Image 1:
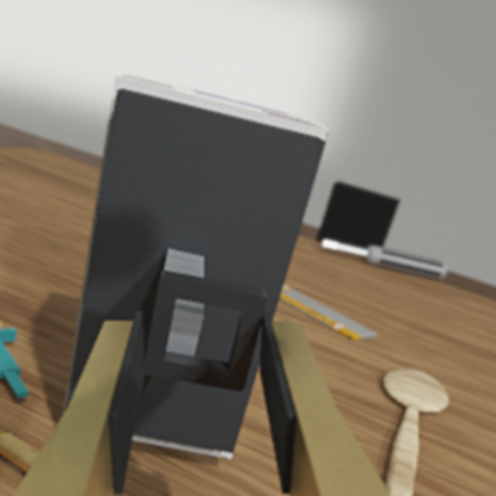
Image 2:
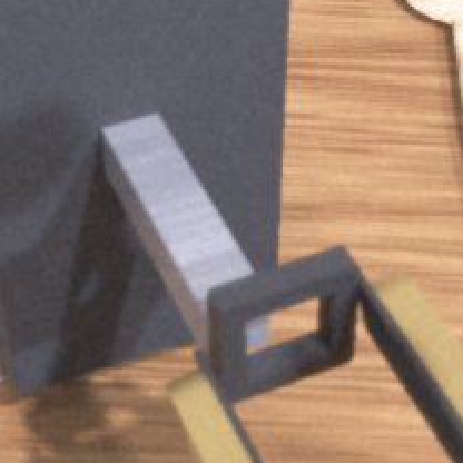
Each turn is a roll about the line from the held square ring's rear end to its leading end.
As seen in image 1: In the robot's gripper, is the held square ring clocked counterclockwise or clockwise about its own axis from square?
clockwise
